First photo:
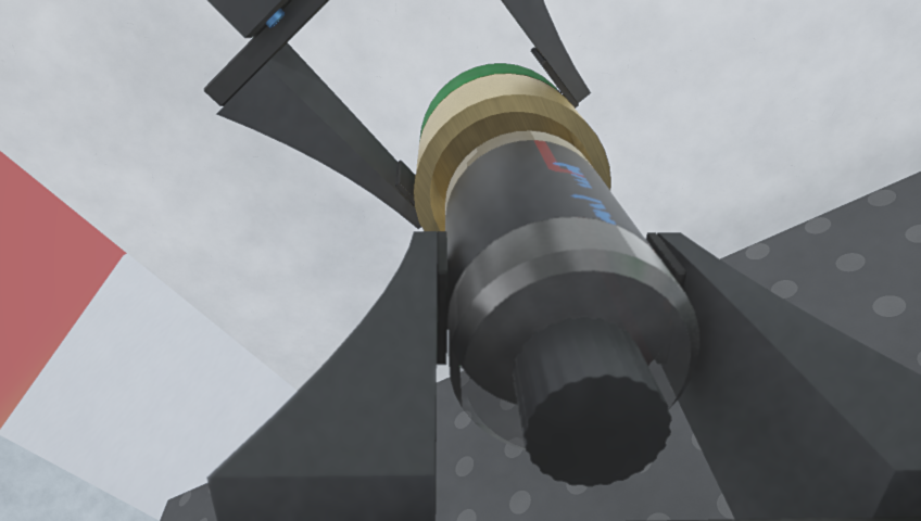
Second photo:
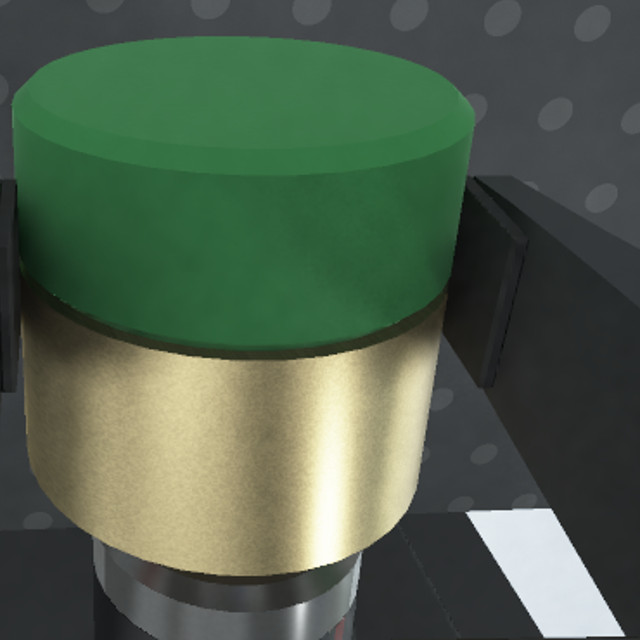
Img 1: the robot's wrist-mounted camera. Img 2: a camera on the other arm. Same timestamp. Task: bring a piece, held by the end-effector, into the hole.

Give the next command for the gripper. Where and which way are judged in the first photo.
It's lined up and straight, so slide it straight in.
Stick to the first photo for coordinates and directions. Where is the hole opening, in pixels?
(512, 194)
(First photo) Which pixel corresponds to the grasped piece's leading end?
(521, 204)
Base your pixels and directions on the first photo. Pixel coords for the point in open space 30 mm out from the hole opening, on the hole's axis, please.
(529, 249)
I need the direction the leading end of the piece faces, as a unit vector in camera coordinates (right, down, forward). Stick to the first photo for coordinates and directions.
[-0.03, -0.45, 0.89]
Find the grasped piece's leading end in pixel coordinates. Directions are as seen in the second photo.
(226, 496)
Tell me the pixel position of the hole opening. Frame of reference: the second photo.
(217, 434)
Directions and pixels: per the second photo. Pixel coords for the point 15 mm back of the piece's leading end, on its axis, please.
(221, 585)
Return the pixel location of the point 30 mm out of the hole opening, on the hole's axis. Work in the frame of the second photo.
(208, 613)
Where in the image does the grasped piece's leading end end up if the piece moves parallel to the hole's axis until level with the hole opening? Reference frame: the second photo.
(229, 436)
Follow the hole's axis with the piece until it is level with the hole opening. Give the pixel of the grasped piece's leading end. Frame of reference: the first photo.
(516, 189)
